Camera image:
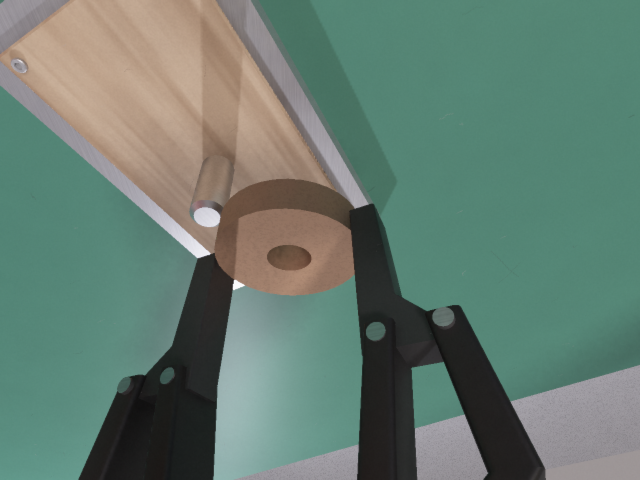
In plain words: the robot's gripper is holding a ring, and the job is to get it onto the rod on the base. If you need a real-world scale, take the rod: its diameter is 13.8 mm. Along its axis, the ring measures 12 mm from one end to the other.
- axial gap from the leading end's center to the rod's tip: 13.6 mm
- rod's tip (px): (207,217)
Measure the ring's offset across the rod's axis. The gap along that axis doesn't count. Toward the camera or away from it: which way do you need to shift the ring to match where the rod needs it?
Away
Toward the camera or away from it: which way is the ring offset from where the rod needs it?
Toward
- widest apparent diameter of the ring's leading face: 140 px
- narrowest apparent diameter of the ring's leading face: 89 px
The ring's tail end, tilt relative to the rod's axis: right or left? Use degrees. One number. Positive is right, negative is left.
-1
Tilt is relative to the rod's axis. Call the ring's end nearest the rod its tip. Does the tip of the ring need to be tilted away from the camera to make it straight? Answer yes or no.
yes
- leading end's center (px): (290,229)
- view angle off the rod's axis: 43 deg
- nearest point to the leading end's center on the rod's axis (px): (201,243)
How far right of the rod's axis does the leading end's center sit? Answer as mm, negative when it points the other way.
30.1
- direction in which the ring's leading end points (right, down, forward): [0.00, -0.79, 0.61]
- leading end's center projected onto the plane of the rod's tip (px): (291,203)
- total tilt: 7 deg
